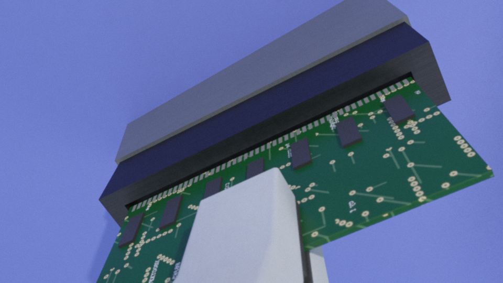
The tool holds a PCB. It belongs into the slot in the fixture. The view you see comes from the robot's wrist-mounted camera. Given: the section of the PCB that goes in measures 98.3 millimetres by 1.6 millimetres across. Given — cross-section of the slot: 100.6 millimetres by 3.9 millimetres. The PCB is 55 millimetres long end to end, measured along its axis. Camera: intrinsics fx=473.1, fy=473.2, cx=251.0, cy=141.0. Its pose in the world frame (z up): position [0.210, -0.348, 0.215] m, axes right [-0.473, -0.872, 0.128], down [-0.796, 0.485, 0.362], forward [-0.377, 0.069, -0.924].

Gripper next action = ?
It's lined up and straight, so push it straight in.
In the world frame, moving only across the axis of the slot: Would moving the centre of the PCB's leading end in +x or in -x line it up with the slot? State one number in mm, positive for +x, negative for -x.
0.2
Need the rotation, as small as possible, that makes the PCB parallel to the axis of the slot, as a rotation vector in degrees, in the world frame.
[0, 0, 0]
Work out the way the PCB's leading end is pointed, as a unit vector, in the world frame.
[0.00, -0.17, -0.98]
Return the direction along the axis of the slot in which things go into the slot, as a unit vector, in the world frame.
[0.00, -0.17, -0.98]
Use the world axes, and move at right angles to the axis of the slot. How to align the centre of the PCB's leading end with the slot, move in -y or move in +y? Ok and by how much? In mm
+y, 0.4 mm
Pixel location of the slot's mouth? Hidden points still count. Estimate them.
[259, 148]
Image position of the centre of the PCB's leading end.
[260, 148]
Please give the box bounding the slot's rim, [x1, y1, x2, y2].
[125, 71, 414, 213]
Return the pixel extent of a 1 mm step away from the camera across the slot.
2.8
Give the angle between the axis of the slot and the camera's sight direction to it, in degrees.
27 degrees
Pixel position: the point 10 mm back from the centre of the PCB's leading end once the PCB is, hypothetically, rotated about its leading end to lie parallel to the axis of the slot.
[260, 164]
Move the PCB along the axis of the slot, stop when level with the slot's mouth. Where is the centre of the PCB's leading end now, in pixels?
[260, 148]
